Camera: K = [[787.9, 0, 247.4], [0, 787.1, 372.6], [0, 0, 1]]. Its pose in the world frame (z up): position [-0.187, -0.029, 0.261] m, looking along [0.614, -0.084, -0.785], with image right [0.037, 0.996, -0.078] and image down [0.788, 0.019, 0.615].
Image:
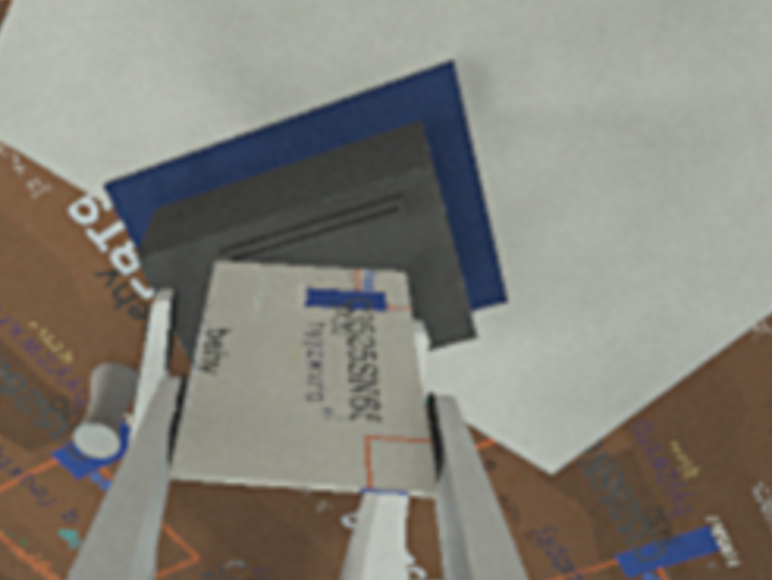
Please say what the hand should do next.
Roll the grasped part 23 degrees counterclockwise, as seen from its rear end. Then push it straight in.
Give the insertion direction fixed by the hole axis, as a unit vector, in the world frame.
[0.00, 0.00, -1.00]
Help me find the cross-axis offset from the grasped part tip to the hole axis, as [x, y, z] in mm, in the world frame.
[0.0, 0.0, 0.0]
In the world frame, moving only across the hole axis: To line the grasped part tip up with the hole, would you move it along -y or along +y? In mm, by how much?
0.0 mm
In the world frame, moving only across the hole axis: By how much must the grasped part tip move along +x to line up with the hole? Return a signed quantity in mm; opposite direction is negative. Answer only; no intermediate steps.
0.0
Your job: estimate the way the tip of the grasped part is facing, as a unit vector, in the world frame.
[0.00, 0.00, -1.00]
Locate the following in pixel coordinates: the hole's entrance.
(310, 235)
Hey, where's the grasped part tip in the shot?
(309, 268)
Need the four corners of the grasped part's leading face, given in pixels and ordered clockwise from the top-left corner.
(220, 261), (400, 271), (399, 274), (220, 264)
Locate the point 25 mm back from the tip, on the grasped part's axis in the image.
(308, 316)
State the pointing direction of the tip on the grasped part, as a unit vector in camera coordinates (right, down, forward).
[0.08, -0.61, 0.78]
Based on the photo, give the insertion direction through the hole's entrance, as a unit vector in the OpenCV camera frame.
[0.08, -0.61, 0.78]
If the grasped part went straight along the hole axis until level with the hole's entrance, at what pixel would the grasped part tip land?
(310, 235)
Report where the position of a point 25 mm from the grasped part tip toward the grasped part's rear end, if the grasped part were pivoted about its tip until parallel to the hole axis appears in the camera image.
(308, 316)
